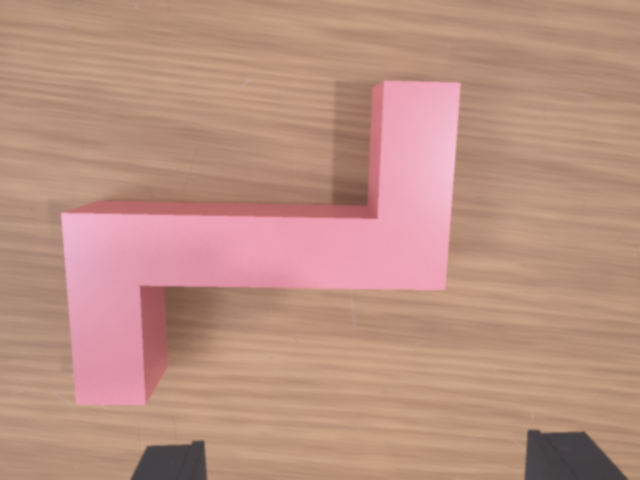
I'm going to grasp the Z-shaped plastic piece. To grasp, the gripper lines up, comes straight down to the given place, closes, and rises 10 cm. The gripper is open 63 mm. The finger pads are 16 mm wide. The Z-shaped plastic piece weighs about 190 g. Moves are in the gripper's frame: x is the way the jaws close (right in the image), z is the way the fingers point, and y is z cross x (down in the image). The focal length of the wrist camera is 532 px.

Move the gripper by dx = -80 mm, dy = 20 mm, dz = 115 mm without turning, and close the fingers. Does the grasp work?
Yes

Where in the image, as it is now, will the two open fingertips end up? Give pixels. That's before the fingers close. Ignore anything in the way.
(67, 347) and (219, 343)
